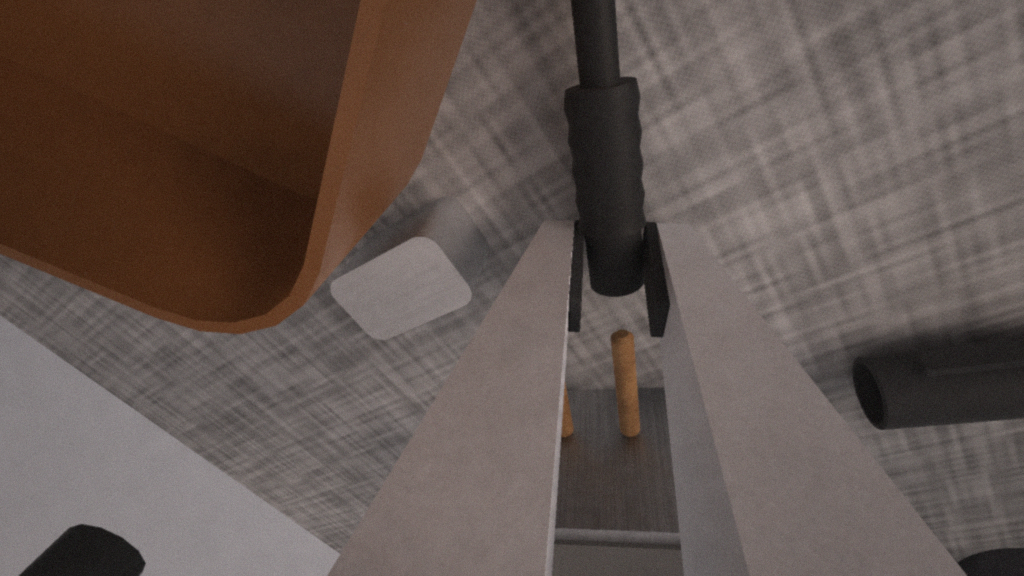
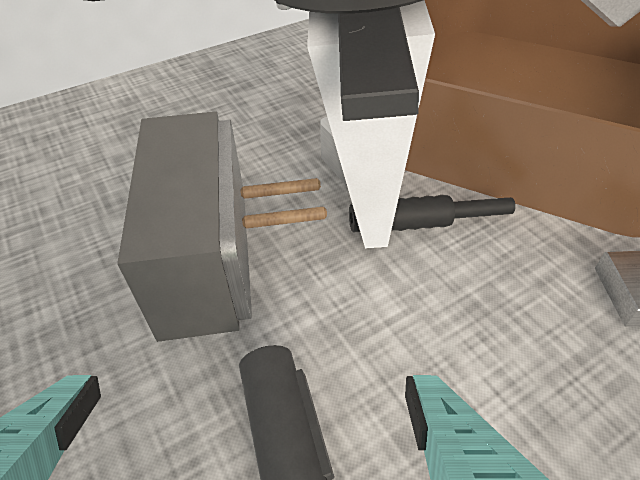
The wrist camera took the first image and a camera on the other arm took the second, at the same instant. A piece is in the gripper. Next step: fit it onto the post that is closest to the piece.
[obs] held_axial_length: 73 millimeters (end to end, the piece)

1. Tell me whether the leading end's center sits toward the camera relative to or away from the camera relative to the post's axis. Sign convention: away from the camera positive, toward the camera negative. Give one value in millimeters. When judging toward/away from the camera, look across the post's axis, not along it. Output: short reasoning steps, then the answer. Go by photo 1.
Photo 1: leading end at (616, 283), post at (621, 333)
Photo 2: leading end at (351, 218), post at (326, 212)
Let g be the gap along the axis, d the offset away from photo 1's camera, and s the offset to the right in photo 1
s ≈ -0.1 mm
In photo 1 it looks 11.7 mm out along the axis: 0.77 g + 0.64 d = 11.7
In photo 2 it looks 10.3 mm out along the axis: 0.99 g - 0.07 d + 0.07 s = 10.3
Solving: g = 10.8 mm, d = 5.3 mm
=> 5.3
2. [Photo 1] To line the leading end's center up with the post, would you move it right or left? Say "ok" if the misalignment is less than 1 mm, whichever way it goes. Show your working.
Leading end at (616, 283), post at (621, 333)
Gap along the axis ≈ 10.8 mm
Pushed straight on, it lands at (620, 319)
Its miss has a component of 0.5 px left
Scale that way ≈ 4.24 px/mm
Offset = 0.5 / 4.24 = 0.1 mm
=> ok
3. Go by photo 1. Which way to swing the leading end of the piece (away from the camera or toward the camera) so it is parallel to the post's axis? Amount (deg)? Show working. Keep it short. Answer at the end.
Leading end at (616, 283)
50 mm back along its center line: (596, 47)
If it were straight, that would be at (596, 49)
The difference has a component of 2.2 px away from the camera
At about 0.79 px/mm, that's 2.2 / 0.79 = 2.8 mm
Its tail end leans asin(2.8 / 50) = 3° that way, so its leading end points toward the camera
=> away, 3°
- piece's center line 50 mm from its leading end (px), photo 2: (462, 209)
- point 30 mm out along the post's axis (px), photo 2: (396, 204)
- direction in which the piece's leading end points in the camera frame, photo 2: [-0.99, 0.08, -0.12]
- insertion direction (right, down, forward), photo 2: [-0.99, 0.12, -0.08]
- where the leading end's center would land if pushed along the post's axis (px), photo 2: (326, 221)
